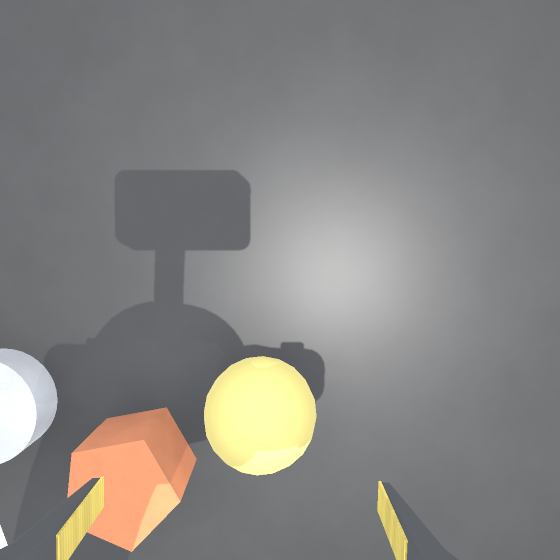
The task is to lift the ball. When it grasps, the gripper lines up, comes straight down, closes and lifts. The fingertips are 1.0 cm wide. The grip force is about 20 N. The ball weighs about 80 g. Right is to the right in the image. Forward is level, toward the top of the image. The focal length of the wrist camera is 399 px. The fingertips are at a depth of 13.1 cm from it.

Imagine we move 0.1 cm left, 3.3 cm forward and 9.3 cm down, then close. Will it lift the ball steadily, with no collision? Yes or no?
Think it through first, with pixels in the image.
Open fingertips: [173, 332] and [335, 336]
Their height above the table: 3.5 cm
Way in: clear.
Between the pads: nothing. They close 1.0 cm to the side of it.
Answer: No
